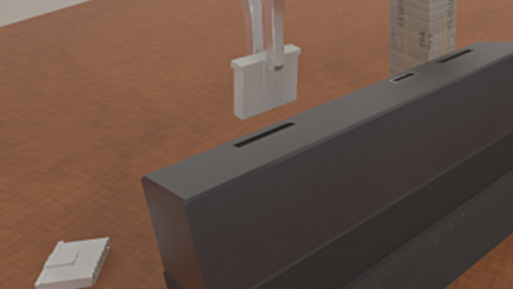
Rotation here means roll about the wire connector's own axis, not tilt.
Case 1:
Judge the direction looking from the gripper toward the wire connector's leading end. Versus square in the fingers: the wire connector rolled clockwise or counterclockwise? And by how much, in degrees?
Counterclockwise, 7°

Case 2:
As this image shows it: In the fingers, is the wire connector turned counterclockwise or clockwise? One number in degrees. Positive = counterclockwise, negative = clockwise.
7

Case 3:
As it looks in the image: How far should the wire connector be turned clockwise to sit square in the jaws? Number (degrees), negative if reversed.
7
